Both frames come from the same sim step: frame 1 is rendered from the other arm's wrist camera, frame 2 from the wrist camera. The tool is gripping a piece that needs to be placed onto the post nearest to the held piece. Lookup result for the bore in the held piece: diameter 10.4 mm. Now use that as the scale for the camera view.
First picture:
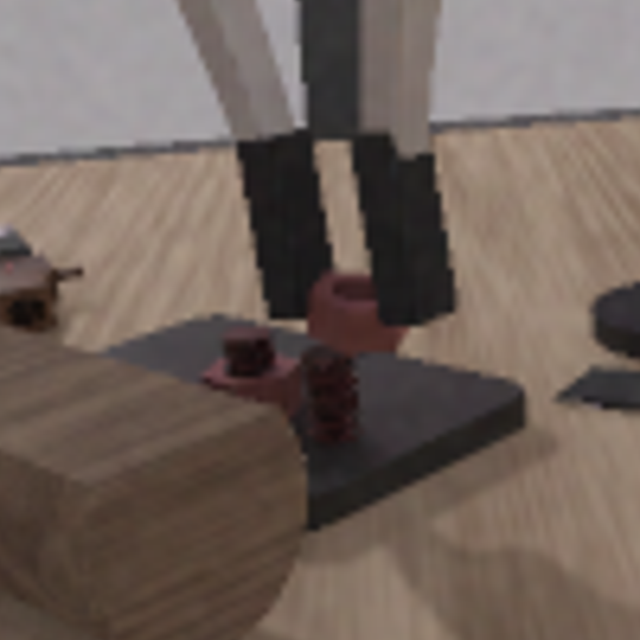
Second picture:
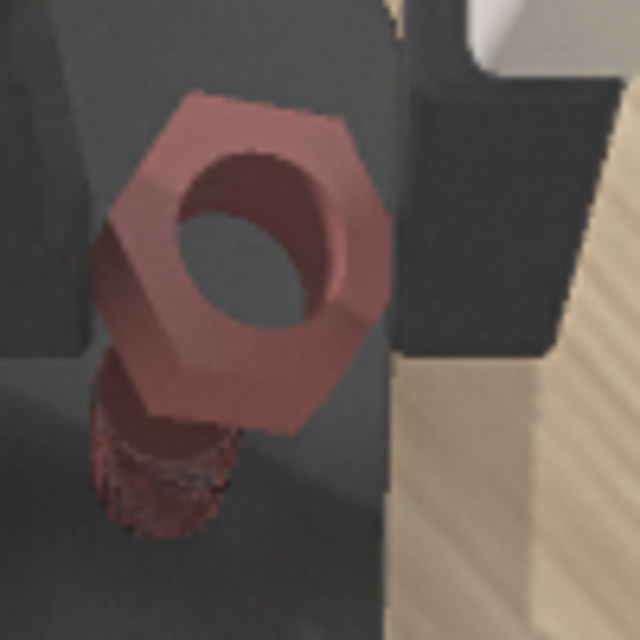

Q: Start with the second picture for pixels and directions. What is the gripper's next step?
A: Tilt the piece's top 10° to the left and 2° toward the viewer, pivoting on its lower end. Shift the piece 2.4 mm to the left and 5.5 mm toward the viewer. Then push it straight on.

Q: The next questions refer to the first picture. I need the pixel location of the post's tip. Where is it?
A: [327, 352]

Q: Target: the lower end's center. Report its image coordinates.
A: [359, 334]

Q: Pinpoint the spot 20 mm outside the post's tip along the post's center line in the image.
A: [316, 241]

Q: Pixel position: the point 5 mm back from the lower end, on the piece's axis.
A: [360, 308]

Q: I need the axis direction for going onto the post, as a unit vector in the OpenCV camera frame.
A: [0.04, 0.97, 0.23]

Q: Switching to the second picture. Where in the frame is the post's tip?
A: [170, 390]

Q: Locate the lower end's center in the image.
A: [225, 298]

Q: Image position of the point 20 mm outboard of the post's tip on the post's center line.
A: [190, 254]

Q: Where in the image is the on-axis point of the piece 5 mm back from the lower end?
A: [246, 265]

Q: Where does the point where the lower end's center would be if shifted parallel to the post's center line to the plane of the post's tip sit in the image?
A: [222, 313]

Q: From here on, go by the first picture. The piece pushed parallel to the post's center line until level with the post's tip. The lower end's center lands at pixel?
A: [360, 346]
